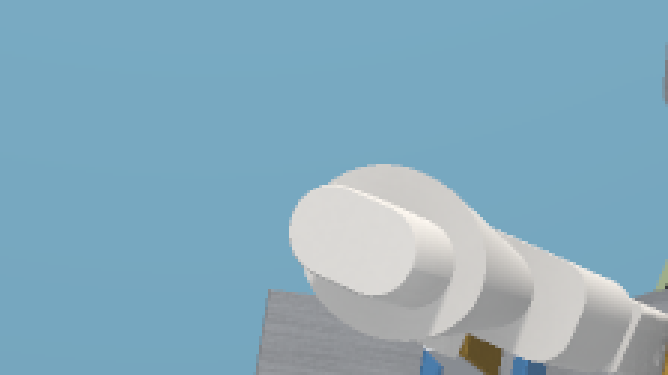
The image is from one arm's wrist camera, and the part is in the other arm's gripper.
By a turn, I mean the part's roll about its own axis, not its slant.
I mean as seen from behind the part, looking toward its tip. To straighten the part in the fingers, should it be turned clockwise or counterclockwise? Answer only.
clockwise
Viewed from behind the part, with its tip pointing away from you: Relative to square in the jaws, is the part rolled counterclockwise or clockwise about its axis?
counterclockwise
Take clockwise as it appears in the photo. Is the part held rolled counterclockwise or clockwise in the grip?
clockwise
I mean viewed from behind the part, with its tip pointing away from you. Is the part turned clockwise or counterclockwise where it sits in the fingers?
counterclockwise
